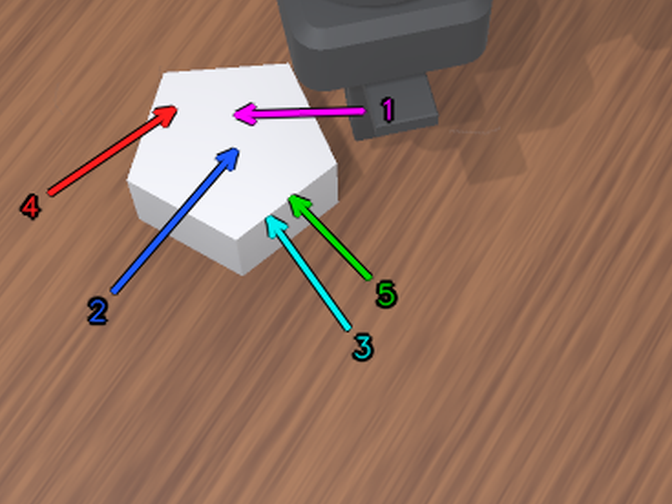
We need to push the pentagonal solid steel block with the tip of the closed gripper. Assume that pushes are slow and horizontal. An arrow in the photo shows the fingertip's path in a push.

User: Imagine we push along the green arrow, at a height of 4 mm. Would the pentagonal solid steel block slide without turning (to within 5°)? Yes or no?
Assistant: No
